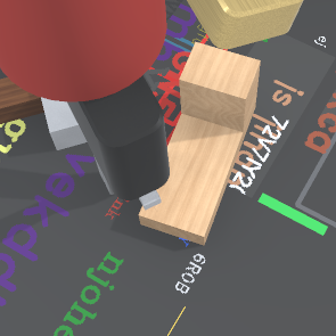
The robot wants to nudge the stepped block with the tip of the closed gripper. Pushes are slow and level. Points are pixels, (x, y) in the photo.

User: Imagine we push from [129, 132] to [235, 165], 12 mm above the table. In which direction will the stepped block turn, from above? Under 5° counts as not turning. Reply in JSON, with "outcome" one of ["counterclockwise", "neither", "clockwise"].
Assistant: {"outcome": "counterclockwise"}
